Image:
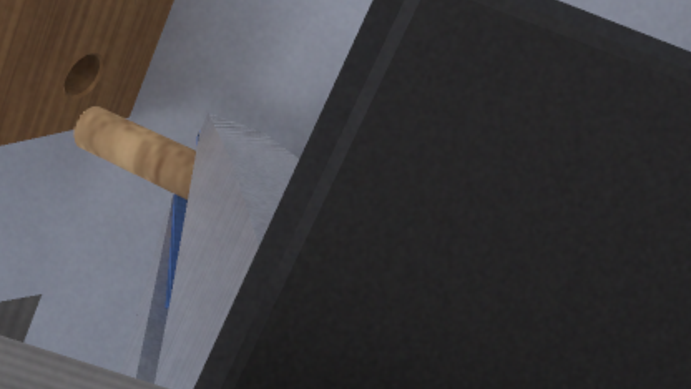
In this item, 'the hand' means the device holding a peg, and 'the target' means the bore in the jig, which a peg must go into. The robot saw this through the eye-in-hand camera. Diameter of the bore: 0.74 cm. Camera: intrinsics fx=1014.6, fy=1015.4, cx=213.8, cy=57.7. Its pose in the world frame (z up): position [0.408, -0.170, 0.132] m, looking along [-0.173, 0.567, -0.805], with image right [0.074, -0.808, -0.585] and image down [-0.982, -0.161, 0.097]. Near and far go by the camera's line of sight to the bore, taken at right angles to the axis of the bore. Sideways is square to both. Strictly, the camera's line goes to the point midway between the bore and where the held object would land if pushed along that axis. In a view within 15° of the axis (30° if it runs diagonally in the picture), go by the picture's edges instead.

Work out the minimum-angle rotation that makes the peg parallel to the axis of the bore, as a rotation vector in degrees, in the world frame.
[-2, 1, -11]
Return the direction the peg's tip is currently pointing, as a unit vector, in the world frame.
[0.16, 0.99, 0.03]
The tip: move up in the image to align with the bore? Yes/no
yes
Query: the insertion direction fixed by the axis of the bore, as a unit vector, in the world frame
[0.35, 0.94, 0.00]
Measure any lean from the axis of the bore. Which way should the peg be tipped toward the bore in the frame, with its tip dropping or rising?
rising
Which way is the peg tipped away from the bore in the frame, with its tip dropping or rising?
dropping
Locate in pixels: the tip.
[84, 124]
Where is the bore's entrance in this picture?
[84, 76]
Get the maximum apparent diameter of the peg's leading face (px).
31
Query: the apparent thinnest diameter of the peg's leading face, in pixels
18
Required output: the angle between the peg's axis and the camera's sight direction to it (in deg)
54
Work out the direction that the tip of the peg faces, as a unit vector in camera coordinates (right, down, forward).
[-0.80, -0.31, 0.51]
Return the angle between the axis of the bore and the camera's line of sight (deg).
57
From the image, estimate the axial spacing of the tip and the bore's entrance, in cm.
0.44
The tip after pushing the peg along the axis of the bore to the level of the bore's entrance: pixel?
[66, 110]
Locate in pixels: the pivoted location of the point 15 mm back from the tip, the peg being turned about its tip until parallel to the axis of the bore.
[152, 178]
